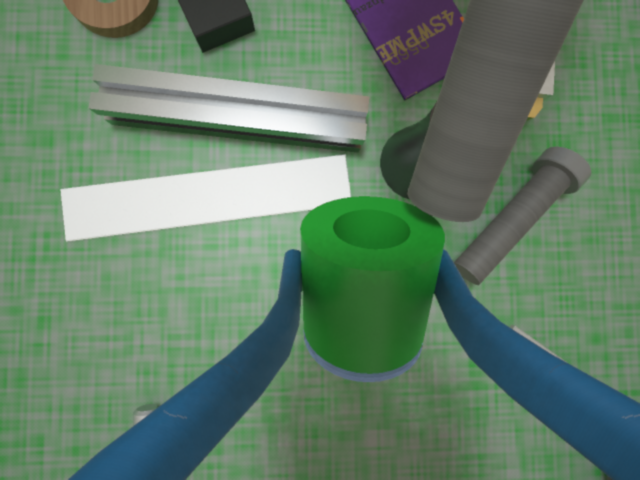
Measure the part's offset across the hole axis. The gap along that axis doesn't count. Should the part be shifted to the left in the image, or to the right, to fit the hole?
It should be shifted to the left.
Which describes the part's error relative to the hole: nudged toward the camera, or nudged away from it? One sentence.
It's nudged away from the camera.
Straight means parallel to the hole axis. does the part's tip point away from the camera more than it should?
yes
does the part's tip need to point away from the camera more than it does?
no
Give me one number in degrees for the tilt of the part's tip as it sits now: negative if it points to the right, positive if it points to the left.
+9°
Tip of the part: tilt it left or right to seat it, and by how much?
Right by 9°
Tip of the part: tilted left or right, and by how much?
Left by 9°
